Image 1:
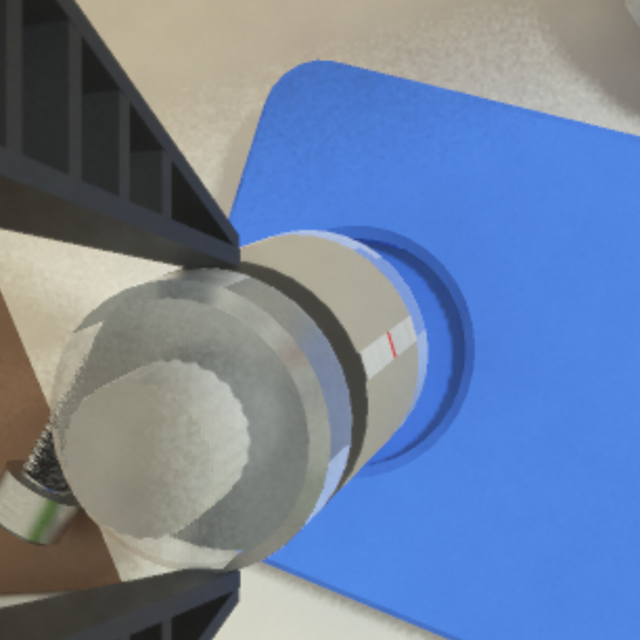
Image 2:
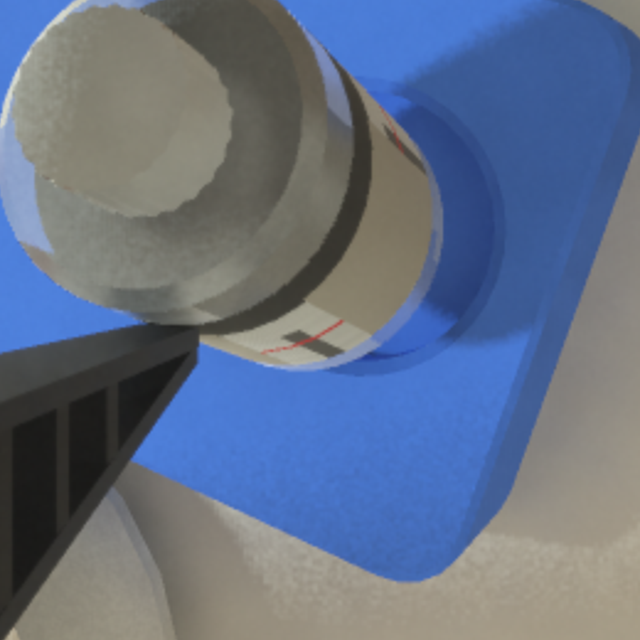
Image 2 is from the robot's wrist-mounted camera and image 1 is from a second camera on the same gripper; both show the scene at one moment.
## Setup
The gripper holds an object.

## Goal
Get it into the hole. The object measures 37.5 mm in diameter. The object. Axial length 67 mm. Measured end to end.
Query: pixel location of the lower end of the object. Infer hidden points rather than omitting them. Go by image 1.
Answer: [314, 346]

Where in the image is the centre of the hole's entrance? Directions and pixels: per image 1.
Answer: [348, 352]

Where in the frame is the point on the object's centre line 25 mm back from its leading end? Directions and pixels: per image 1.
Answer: [261, 380]

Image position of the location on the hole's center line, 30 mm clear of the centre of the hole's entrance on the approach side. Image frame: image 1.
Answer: [290, 342]

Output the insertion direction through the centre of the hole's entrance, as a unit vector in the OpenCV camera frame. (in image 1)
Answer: [0.40, 0.00, 0.92]

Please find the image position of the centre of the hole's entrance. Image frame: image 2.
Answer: [354, 226]

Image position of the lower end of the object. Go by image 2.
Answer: [309, 233]

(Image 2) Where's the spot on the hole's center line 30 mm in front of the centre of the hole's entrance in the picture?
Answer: [290, 237]

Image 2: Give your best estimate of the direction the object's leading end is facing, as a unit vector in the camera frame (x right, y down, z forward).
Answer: [0.39, 0.24, 0.89]

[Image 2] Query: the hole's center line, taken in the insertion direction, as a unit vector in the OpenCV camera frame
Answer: [0.40, 0.00, 0.92]

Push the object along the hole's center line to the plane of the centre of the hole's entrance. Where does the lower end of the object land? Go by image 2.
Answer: [350, 226]

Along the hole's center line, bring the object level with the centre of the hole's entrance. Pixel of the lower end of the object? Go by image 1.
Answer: [351, 352]

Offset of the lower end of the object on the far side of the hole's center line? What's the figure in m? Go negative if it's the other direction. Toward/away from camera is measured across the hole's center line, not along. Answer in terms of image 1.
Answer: -0.001

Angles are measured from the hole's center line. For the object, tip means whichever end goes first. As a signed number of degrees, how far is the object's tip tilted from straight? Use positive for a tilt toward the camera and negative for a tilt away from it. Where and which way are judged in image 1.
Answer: -3°

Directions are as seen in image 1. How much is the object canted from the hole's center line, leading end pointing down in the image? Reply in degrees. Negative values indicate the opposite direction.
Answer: -14

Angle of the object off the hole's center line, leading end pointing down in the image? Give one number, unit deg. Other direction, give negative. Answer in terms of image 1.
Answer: -14

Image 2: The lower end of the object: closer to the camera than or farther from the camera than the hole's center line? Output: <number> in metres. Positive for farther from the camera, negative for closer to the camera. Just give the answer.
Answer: 0.001
